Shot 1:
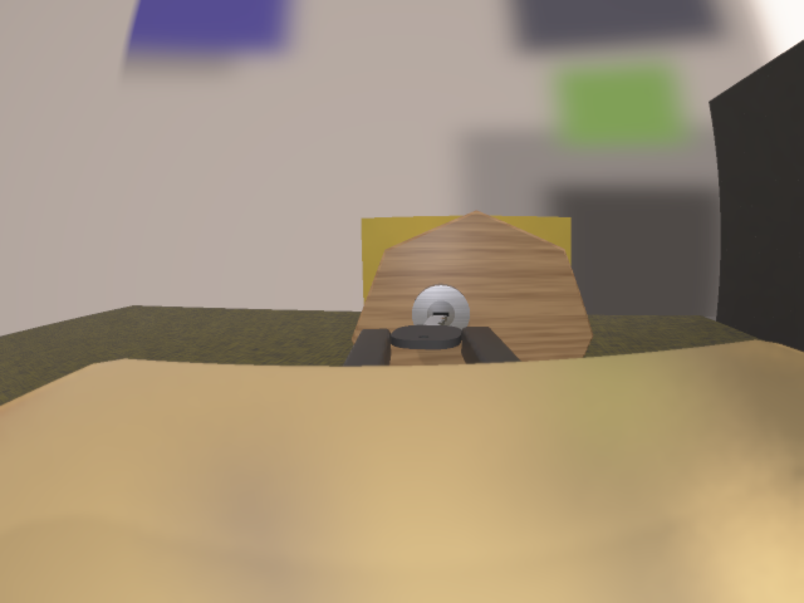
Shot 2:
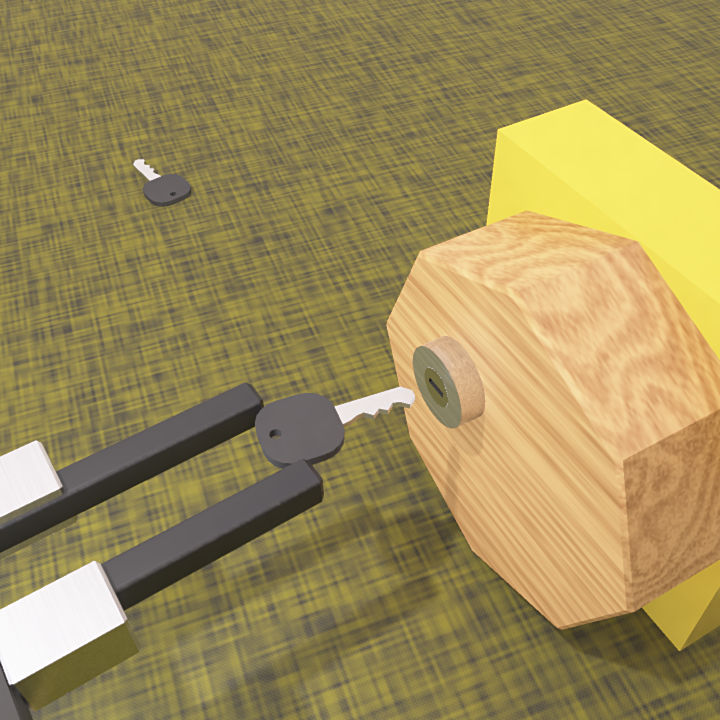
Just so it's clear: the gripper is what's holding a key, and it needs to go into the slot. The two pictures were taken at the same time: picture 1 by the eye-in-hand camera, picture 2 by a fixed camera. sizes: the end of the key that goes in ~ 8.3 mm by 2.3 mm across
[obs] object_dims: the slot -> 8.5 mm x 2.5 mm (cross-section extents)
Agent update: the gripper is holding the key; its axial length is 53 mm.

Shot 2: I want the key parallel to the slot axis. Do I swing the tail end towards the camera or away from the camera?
towards
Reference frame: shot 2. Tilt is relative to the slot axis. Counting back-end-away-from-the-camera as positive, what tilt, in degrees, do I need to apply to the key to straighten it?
-4 degrees
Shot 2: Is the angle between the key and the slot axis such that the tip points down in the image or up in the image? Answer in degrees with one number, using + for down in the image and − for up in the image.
7
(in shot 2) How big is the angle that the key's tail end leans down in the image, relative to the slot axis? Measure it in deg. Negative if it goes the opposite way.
-7
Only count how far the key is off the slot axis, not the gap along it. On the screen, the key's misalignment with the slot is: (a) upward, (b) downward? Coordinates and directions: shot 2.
(a) upward
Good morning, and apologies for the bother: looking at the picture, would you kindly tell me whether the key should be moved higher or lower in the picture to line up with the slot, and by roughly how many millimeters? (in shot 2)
Lower, by 0.8 mm
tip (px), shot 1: (439, 317)
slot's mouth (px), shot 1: (440, 314)
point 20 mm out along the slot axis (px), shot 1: (441, 322)
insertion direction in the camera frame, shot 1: [0.08, -0.15, 0.99]
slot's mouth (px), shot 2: (436, 387)
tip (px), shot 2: (413, 395)
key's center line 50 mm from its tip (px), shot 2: (268, 439)
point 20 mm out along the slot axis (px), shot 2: (384, 410)
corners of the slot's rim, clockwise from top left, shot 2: (429, 376), (443, 393), (443, 398), (429, 381)
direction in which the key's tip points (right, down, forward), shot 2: [0.93, -0.27, 0.25]
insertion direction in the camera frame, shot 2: [0.87, -0.37, 0.33]
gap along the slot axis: 8.4 mm
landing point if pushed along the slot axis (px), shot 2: (434, 385)
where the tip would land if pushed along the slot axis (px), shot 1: (439, 314)
